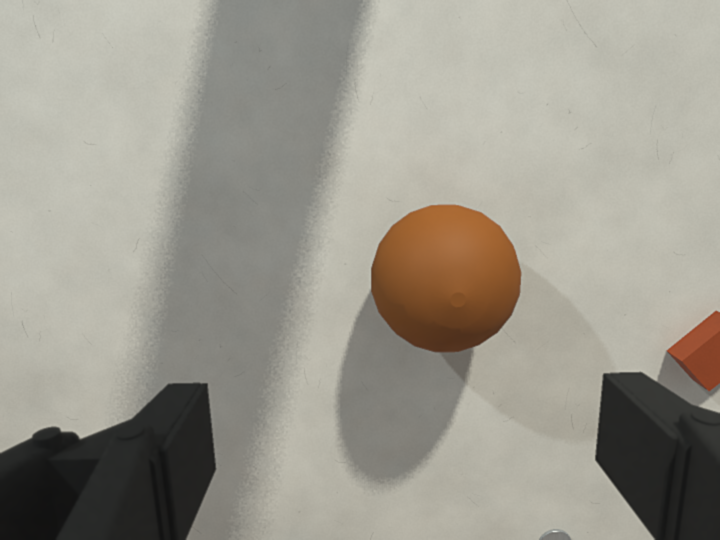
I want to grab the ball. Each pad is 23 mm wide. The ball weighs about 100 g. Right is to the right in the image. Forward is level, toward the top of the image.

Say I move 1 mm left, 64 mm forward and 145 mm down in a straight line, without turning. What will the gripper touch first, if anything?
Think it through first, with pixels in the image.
Path of the gripper's tip: (405, 421) to (379, 142)
Height above the table: 159 mm to 14 mm
Nothing is in the way.
Answer: Nothing
